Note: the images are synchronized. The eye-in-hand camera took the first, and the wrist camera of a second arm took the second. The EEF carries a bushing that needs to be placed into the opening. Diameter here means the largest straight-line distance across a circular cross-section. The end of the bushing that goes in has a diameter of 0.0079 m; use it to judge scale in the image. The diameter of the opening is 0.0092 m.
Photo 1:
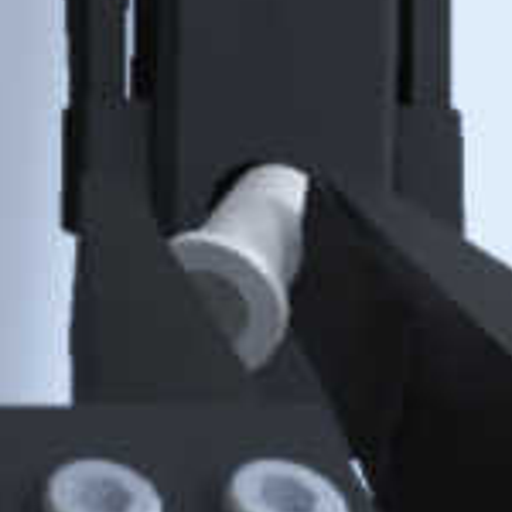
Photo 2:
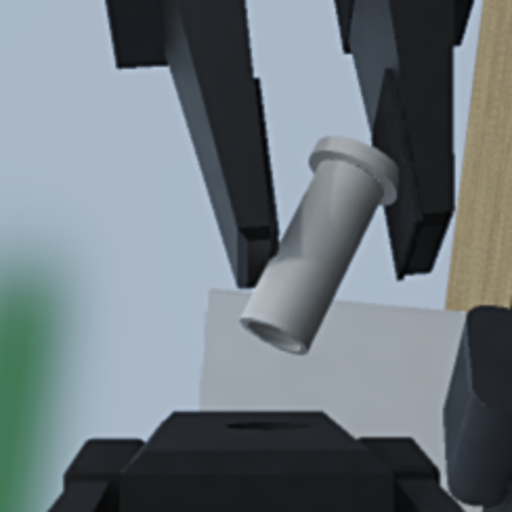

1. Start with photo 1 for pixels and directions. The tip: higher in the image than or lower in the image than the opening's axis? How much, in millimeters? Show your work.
Tip at (278, 208), opening at (258, 209)
Gap along the axis ≈ 9.4 mm
Pushed straight in, it lands at (252, 195)
Its miss has a component of 13.8 px toward the top of the picture
Scale that way ≈ 10.63 px/mm
Offset = 13.8 / 10.63 = 1.3 mm
Answer: 1.3 mm higher
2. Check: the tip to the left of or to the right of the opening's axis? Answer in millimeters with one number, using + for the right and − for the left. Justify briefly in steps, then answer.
Tip at (278, 208), opening at (258, 209)
Gap along the axis ≈ 9.4 mm
Pushed straight in, it lands at (252, 195)
Its miss has a component of 5.2 px to the left
Scale that way ≈ 10.84 px/mm
Offset = 5.2 / 10.84 = 0.5 mm
Answer: -0.5
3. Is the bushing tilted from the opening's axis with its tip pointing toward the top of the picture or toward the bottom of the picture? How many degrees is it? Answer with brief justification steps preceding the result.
Tip at (278, 208)
20 mm back along its center line: (215, 297)
If it were straight, that would be at (348, 244)
The difference has a component of 61.8 px toward the bottom of the picture
At about 13.56 px/mm, that's 61.8 / 13.56 = 4.6 mm
Its back end leans asin(4.6 / 20) = 13° that way, so its tip points toward the top of the picture
Answer: 13 degrees up
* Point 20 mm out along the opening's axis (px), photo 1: (318, 242)
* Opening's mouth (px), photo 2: (268, 425)
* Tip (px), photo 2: (273, 336)
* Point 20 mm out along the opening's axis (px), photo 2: (267, 237)
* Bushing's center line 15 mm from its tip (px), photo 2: (332, 217)
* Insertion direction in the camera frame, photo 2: [0.00, 1.00, -0.08]
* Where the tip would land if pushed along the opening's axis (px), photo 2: (273, 427)
